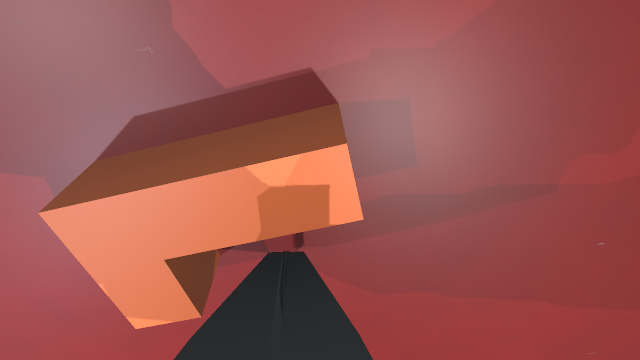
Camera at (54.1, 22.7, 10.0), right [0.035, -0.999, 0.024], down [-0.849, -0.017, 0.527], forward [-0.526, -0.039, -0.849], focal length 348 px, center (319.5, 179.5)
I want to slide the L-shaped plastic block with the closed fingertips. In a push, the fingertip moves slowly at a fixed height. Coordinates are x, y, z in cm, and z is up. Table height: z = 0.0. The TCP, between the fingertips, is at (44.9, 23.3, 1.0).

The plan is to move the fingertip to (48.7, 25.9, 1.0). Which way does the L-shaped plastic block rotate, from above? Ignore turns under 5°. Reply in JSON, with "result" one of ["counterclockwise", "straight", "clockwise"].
{"result": "counterclockwise"}
